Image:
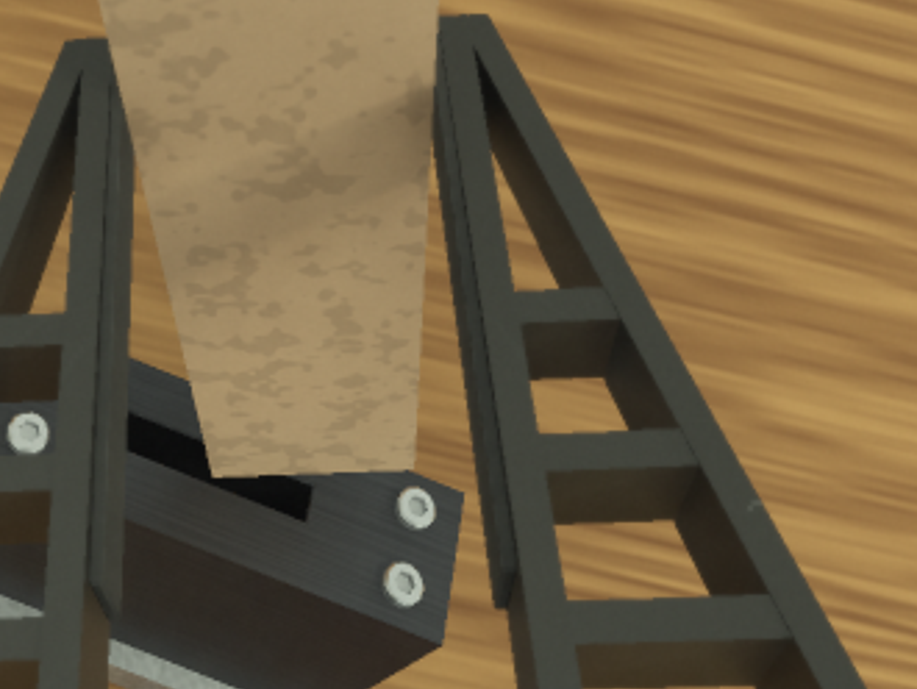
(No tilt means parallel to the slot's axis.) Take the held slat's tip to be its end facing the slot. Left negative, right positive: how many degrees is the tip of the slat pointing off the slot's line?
22°

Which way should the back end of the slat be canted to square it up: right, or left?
It should be canted right.

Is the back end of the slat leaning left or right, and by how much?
Left, 22°

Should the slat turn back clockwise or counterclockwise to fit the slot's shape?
clockwise

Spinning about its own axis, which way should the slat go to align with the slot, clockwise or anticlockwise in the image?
It should go clockwise.

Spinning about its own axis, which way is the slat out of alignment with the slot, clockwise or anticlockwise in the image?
It's out anticlockwise.

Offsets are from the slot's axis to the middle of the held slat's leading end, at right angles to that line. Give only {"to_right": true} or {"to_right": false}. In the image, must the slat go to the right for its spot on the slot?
{"to_right": false}

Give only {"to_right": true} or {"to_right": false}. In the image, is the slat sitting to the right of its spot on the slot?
{"to_right": true}

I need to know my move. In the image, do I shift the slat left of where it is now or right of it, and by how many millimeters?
Left of it, 9 mm
